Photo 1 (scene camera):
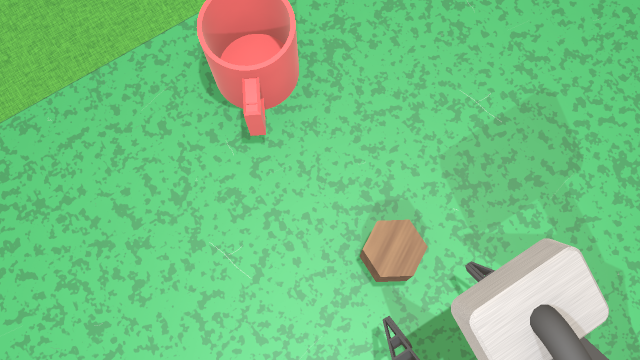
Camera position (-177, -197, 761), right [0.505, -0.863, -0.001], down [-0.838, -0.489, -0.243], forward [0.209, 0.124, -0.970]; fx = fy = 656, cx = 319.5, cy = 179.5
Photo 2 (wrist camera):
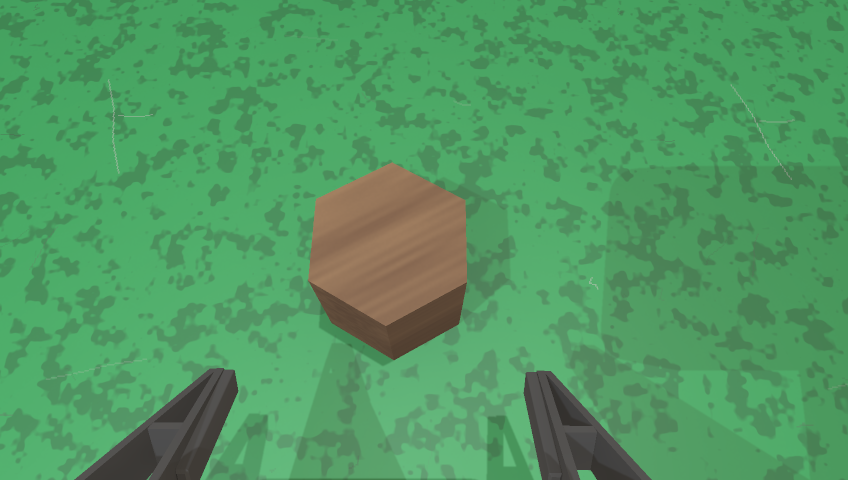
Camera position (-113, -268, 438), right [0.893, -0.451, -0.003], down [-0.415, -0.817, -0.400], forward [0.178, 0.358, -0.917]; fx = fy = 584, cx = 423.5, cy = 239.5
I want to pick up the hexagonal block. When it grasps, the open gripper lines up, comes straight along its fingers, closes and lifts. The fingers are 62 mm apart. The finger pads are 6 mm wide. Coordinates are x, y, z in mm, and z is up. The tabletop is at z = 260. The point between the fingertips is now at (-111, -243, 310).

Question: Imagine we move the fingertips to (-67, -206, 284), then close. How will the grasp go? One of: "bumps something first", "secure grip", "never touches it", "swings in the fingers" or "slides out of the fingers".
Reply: bumps something first

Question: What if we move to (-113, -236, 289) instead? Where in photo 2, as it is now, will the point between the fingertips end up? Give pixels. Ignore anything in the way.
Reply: (367, 372)

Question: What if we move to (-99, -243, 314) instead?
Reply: (429, 352)
